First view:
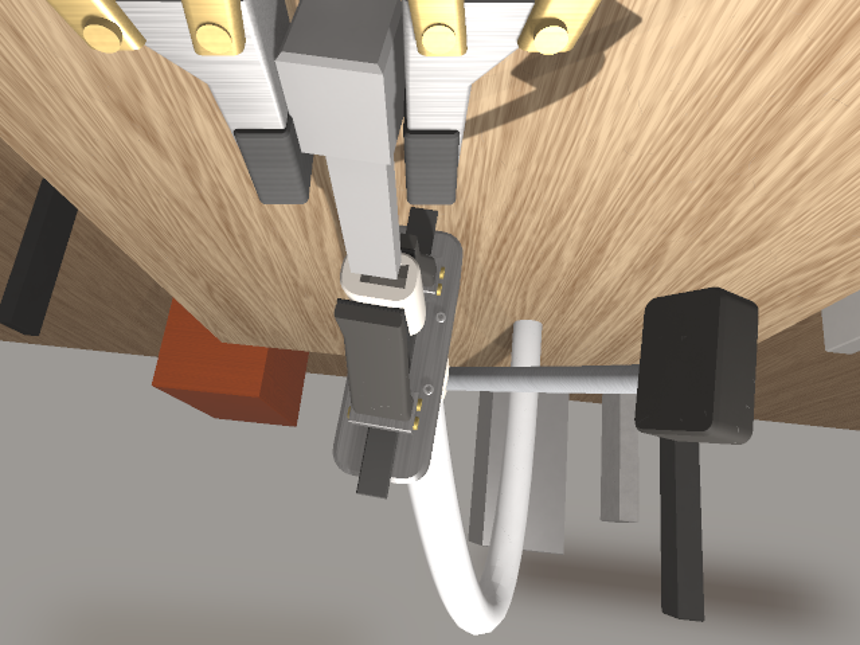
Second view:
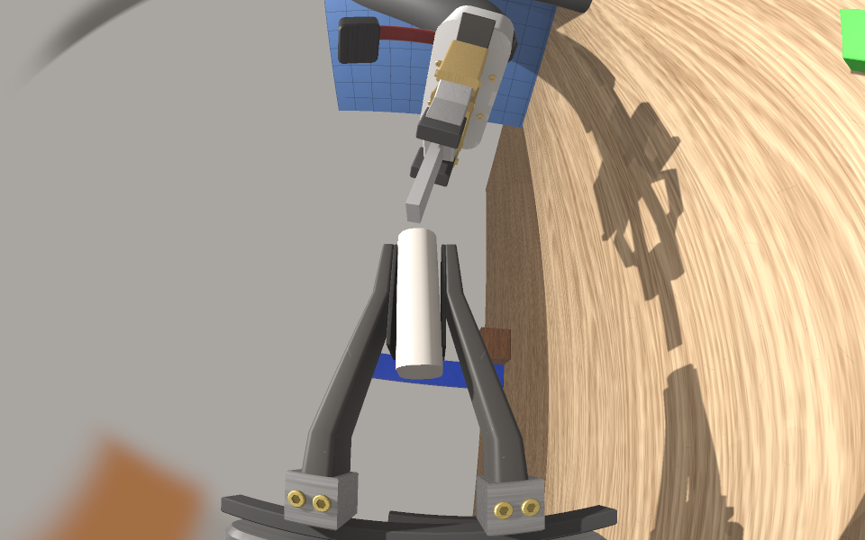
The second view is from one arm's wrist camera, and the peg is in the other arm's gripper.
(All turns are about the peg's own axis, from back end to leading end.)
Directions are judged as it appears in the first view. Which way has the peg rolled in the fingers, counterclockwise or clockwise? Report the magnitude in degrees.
10 deg clockwise

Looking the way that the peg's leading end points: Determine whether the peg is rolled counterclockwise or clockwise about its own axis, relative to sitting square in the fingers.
Clockwise
